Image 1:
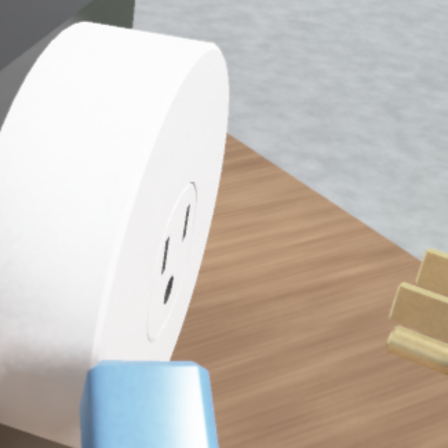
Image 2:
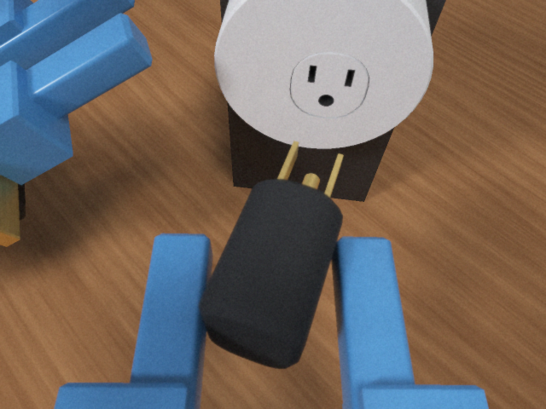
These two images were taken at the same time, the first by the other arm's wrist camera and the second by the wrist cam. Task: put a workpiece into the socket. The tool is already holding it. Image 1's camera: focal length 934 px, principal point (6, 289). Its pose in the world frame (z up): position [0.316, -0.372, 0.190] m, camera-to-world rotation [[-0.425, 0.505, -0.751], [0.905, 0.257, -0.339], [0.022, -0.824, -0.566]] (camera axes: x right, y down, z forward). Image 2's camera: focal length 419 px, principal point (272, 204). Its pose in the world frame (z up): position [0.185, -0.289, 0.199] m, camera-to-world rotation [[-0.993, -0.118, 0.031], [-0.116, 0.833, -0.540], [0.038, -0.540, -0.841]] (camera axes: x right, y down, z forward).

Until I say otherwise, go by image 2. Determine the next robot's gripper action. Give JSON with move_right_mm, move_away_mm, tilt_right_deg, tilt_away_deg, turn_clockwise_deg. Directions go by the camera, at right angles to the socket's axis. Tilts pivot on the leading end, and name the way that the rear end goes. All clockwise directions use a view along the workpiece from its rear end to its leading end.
{"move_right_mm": 2.5, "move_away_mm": 4.4, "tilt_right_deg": 13, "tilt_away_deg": 1, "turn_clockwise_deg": 0}
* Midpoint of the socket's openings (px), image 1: (172, 263)
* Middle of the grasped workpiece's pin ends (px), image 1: (399, 308)
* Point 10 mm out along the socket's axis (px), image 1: (227, 277)
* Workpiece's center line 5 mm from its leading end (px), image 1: (431, 320)
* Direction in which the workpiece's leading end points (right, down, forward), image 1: [-0.79, -0.36, 0.50]
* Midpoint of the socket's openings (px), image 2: (328, 87)
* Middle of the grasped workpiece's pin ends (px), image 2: (315, 165)
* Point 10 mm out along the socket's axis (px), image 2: (327, 108)
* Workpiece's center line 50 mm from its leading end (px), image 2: (254, 326)
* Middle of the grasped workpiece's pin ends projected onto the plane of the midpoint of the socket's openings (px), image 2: (322, 77)
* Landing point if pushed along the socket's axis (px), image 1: (170, 251)
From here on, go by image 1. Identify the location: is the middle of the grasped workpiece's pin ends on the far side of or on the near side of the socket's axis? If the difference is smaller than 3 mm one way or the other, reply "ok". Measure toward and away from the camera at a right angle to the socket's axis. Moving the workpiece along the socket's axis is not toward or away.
Near side
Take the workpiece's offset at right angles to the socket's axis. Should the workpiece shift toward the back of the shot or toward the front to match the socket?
Toward the back
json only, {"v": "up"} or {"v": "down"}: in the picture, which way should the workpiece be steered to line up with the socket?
{"v": "down"}
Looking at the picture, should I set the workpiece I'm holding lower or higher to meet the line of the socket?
lower
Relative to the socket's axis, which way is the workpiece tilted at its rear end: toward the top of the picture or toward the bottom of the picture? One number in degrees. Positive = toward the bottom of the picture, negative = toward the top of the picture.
7
